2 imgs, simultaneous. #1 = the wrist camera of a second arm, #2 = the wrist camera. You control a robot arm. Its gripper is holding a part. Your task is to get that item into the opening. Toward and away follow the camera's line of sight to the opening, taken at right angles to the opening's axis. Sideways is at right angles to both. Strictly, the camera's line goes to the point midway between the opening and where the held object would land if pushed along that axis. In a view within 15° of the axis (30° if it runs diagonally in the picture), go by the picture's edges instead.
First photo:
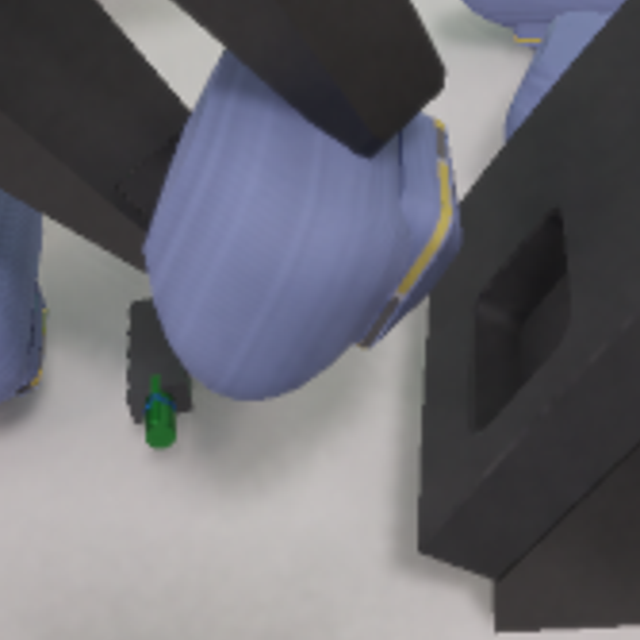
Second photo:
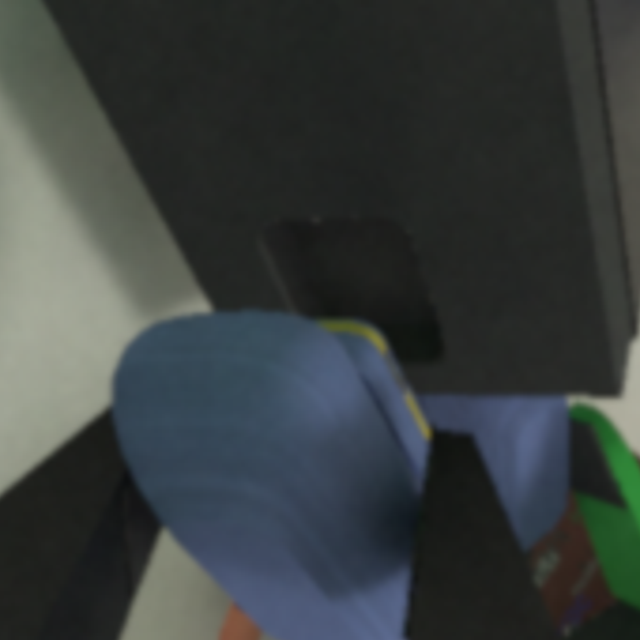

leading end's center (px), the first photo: [439, 246]
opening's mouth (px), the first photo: [515, 315]
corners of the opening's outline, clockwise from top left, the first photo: [557, 201], [570, 330], [470, 442], [471, 305]
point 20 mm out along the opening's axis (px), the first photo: [372, 243]
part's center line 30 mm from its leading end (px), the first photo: [206, 144]
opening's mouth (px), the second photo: [355, 297]
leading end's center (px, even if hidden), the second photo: [343, 358]
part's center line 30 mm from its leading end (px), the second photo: [278, 573]
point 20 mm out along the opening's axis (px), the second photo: [315, 417]
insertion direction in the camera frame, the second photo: [0.24, -0.83, 0.51]
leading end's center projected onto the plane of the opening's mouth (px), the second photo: [367, 285]
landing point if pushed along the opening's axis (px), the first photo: [525, 291]

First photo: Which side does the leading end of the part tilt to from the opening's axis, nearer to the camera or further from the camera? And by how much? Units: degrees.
further, 3°

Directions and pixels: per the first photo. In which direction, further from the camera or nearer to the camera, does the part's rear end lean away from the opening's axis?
nearer

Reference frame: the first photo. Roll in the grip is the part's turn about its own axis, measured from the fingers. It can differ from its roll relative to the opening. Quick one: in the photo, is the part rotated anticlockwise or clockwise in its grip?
It's rotated anticlockwise in its grip.

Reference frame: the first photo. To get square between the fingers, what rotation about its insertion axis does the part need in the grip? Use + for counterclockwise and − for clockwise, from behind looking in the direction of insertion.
-21°

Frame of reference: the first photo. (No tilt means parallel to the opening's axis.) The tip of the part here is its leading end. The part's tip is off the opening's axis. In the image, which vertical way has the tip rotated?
Up

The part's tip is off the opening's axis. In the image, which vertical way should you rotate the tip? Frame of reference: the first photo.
Down

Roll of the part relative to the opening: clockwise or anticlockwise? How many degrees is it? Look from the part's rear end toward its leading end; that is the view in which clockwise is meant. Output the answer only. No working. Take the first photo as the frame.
anticlockwise, 3°

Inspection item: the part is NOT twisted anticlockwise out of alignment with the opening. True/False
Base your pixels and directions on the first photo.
False

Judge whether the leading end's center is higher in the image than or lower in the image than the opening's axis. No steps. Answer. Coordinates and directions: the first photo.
higher

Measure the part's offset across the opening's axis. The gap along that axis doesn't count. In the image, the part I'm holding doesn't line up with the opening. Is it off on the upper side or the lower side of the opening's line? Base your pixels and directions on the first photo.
upper

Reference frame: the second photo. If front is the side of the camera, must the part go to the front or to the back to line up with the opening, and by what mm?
To the back, 3.1 mm.

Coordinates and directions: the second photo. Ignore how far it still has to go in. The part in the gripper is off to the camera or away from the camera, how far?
To the camera, 3.1 mm.
